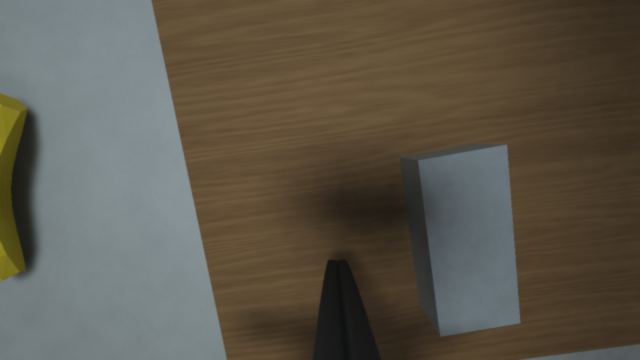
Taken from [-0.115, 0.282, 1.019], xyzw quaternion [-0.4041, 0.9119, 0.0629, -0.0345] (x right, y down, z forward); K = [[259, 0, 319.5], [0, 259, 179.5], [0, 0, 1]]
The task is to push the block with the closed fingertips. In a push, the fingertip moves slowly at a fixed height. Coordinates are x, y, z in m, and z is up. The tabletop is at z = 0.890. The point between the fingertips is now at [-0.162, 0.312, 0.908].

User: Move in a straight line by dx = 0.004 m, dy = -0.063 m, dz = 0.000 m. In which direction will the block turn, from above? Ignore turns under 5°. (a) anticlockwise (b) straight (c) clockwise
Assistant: c

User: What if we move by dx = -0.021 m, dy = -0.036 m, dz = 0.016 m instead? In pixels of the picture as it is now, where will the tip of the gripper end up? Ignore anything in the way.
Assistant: [442, 262]

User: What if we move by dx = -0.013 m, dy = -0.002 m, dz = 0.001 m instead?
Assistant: [358, 283]
